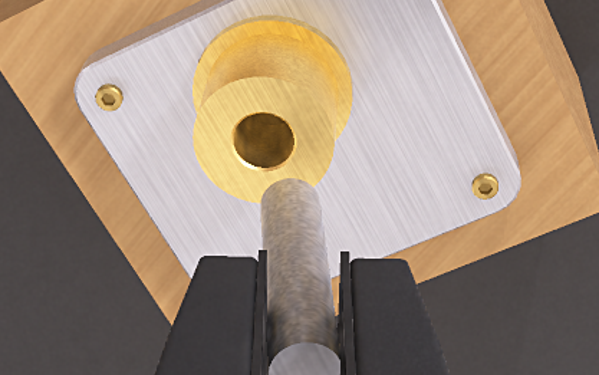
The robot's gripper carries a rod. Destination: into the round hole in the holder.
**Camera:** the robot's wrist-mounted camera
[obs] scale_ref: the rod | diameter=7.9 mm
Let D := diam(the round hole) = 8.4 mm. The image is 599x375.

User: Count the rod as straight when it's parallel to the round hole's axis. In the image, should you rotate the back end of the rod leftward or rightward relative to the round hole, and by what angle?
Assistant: Leftward, 6°
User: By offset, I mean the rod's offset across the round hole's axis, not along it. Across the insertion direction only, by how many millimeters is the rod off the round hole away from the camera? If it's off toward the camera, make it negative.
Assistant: +3.6 mm
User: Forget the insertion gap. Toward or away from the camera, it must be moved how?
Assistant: Toward the camera
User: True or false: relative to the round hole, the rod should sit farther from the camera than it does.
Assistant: False
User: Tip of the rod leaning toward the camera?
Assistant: No
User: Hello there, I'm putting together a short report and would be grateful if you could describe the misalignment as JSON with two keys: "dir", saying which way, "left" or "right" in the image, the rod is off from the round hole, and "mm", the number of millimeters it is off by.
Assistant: {"dir": "right", "mm": 4.9}
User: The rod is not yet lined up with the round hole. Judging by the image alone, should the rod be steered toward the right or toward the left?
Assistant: Toward the left
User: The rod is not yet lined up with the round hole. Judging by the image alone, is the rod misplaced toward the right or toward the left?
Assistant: Toward the right
